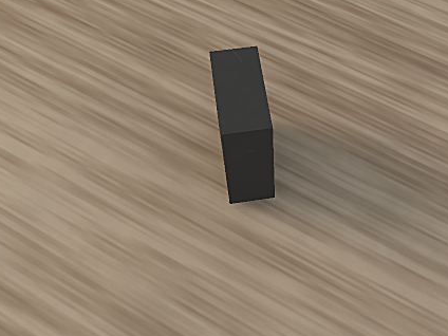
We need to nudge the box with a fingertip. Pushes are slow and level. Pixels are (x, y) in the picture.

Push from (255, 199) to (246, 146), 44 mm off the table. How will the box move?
It slides along with almost no turn.
